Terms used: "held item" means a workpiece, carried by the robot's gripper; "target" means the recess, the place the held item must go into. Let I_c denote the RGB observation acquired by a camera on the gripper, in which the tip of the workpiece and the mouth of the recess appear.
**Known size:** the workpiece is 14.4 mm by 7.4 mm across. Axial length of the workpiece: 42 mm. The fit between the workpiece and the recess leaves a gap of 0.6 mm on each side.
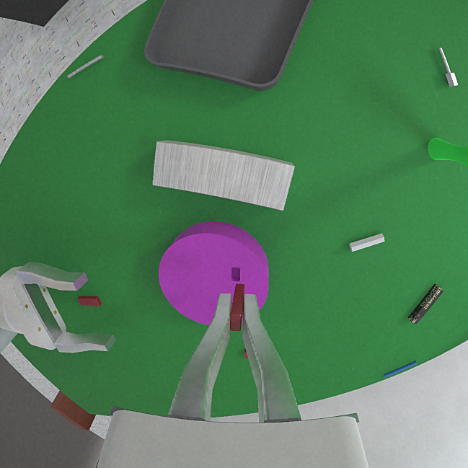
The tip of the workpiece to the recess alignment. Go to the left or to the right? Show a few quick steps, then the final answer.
Tip at [240, 291], recess at [235, 274]
Gap along the axis ≈ 35.1 mm
Pushed straight in, it lands at [243, 268]
Its miss has a component of 6.9 px to the right
Scale that way ≈ 1.08 px/mm
Offset = 6.9 / 1.08 = 6.4 mm
=> left
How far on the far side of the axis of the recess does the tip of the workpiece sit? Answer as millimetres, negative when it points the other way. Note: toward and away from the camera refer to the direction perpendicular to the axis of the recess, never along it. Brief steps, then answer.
Tip at [240, 291], recess at [235, 274]
Gap along the axis ≈ 35.1 mm
Pushed straight in, it lands at [243, 268]
Its miss has a component of 7.5 px nearer to the camera
Scale that way ≈ 0.91 px/mm
Offset = 7.5 / 0.91 = 8.2 mm
=> -8.2
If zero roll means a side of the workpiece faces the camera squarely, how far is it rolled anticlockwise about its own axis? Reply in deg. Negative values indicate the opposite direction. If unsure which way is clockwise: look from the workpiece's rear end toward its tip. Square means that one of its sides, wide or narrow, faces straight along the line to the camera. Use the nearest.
4
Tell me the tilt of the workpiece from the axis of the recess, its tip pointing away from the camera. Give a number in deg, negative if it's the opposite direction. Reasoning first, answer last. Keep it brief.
If it were straight, the workpiece would be seen about 37° from end-on
It's seen about 31° from end-on
Its rear end leans 37 - 31 = 6° nearer to the camera, so its tip points further from the camera
=> 6
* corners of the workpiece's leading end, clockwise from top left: [236, 283], [244, 284], [243, 298], [236, 297]
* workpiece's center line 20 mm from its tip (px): [238, 305]
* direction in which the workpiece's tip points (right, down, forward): [0.05, -0.38, 0.92]
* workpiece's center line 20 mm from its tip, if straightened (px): [237, 307]
